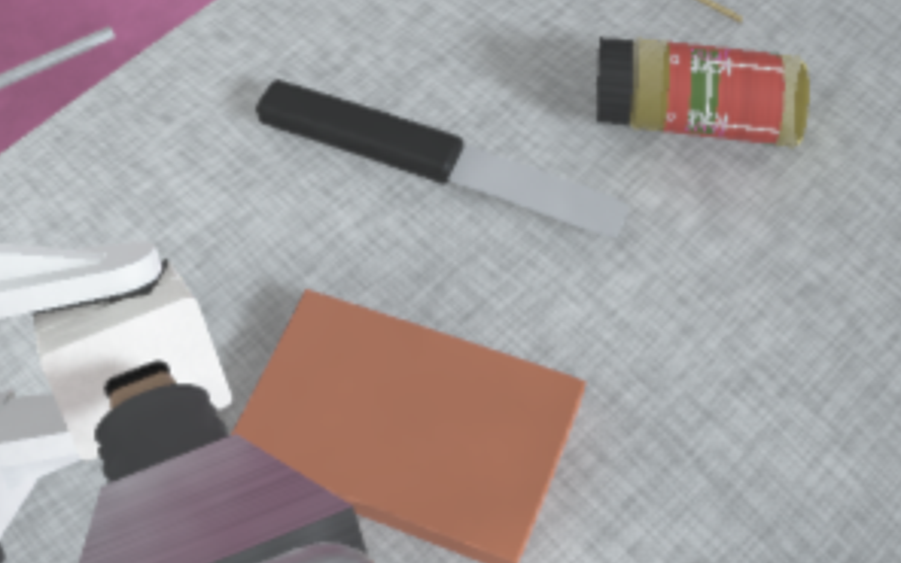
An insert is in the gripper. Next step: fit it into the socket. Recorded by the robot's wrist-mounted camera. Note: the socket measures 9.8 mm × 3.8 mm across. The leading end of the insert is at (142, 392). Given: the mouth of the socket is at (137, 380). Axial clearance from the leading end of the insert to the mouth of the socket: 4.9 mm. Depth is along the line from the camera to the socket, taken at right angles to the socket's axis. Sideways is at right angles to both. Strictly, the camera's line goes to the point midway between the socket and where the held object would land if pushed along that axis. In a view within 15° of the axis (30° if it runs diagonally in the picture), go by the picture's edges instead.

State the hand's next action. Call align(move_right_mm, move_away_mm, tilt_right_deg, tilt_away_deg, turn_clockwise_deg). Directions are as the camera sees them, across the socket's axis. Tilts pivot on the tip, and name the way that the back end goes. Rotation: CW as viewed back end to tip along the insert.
align(0.0, 0.0, 0, 0, 0)
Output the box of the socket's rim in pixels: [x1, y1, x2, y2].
[104, 359, 171, 401]
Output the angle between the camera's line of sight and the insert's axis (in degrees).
21.1°
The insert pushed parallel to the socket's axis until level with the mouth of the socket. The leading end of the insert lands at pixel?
(137, 380)
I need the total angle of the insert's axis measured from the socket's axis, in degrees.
0.2°
